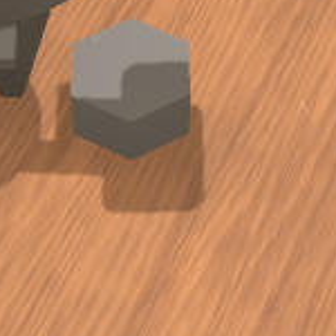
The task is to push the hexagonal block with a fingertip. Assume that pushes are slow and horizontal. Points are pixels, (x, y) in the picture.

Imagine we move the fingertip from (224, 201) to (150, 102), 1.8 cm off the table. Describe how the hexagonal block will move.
It slides along with almost no turn.
